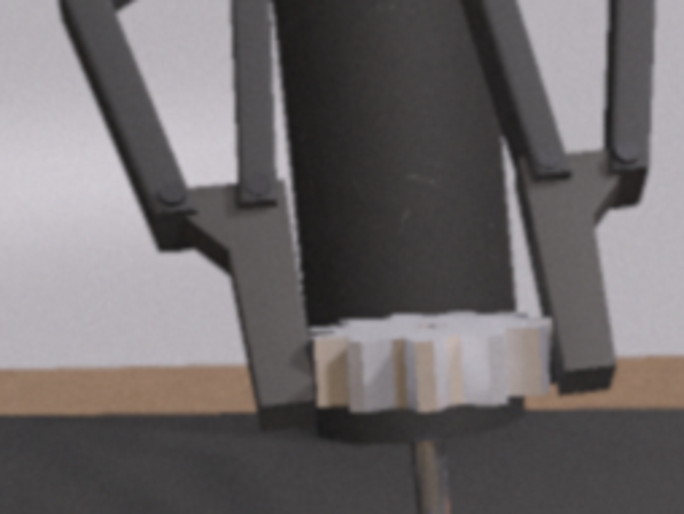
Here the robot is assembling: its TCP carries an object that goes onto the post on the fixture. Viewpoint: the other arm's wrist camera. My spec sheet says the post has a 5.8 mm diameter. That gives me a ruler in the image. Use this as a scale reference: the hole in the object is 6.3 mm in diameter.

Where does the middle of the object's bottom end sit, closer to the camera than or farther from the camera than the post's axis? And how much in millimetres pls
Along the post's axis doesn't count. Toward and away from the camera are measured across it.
Hard to tell from this view: probably between 9 mm closer and 2 mm farther. A closer look or another angle would help.
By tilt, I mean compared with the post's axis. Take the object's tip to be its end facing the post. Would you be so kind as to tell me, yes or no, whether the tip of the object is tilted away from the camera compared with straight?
No
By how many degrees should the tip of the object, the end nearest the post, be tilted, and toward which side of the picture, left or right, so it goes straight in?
2° to the right
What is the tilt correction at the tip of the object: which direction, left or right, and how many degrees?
Right, 2°
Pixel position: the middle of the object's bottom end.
(433, 391)
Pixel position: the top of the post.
(426, 437)
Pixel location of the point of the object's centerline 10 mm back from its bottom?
(430, 335)
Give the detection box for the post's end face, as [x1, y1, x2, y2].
[410, 434, 443, 441]
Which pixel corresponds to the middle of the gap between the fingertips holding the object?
(440, 398)
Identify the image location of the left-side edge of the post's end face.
(410, 439)
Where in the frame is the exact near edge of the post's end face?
(427, 441)
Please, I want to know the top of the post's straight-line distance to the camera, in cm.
33.9 cm
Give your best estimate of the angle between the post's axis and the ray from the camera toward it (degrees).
78 degrees
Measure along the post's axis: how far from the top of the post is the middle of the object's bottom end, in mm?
8 mm
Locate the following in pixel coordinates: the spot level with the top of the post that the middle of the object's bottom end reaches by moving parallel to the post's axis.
(437, 436)
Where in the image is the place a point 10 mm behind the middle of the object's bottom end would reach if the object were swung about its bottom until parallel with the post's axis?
(428, 335)
